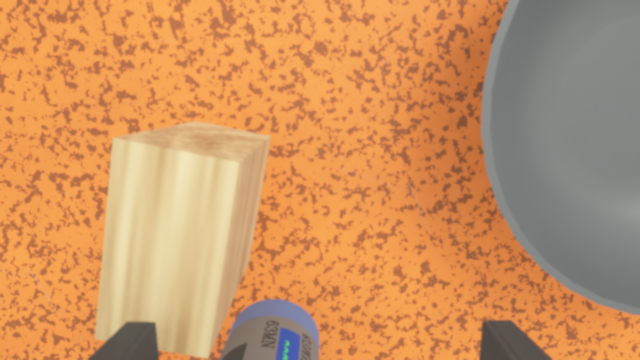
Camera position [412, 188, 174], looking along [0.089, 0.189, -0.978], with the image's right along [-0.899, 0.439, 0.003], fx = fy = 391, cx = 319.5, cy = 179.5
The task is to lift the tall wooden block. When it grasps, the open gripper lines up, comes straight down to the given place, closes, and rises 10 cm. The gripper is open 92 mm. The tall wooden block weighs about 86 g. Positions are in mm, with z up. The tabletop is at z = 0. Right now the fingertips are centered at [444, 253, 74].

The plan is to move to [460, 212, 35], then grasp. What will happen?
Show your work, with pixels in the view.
Open fingertips: [106, 215] and [355, 214]
Their height above the table: 35 mm
Way in: clear.
The fingers overlap it by 36 mm from their tips.
Width at the pads: 34 mm
Once gripped, the pads press on it head-on.
Weight: about 86 g
Center of mass: [201, 216], 1 mm horizontally from the middle of where it's gripped
The pads can hold that.
Answer: It's held firmly, and lifts cleanly.
